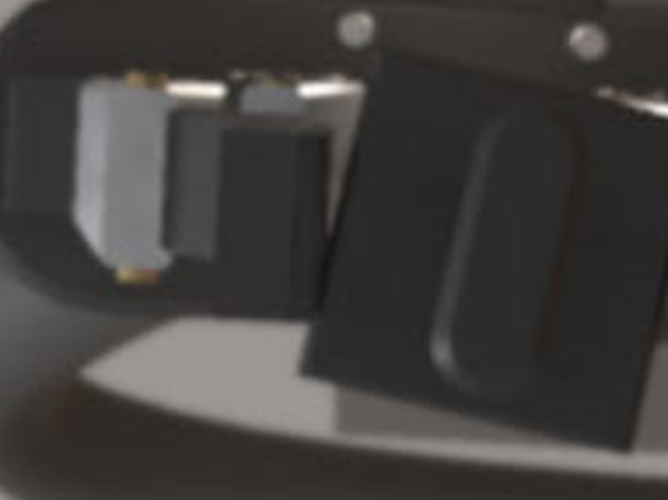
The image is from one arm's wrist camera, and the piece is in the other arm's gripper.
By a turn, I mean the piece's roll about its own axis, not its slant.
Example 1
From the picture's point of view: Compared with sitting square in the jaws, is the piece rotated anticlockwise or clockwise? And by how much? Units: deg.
Clockwise, 10 degrees
